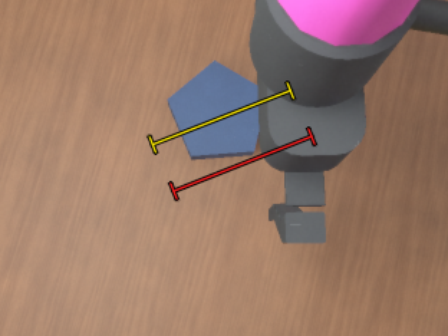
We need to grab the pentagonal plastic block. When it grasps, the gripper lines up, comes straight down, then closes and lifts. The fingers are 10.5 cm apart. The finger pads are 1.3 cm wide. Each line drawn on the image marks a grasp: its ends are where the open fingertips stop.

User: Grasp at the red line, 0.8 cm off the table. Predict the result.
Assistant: A finger catches its edge, and pushes it aside.
